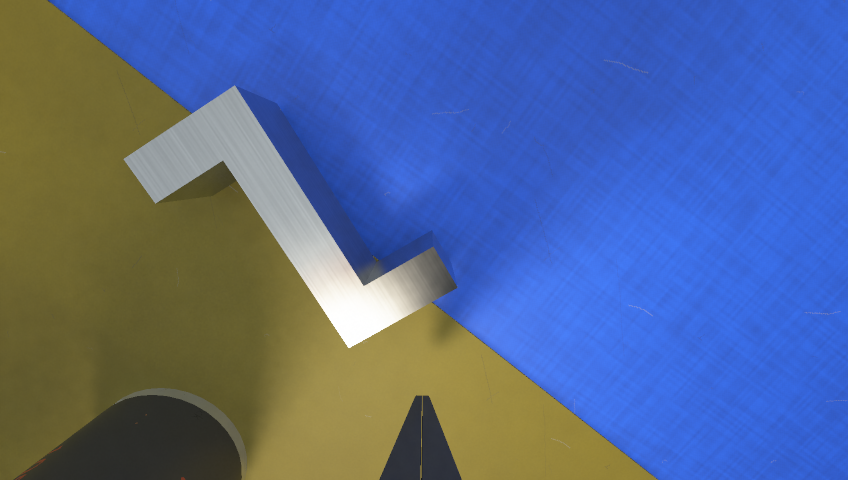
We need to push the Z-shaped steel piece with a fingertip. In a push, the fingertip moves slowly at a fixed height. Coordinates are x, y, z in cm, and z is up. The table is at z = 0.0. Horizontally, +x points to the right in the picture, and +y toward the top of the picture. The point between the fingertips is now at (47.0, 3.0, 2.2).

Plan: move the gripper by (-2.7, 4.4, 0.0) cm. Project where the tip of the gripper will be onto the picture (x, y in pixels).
(341, 278)

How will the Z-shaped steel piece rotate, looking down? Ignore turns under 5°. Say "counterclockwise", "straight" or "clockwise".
straight

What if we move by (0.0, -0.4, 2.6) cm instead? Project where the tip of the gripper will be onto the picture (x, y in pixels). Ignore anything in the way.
(421, 467)
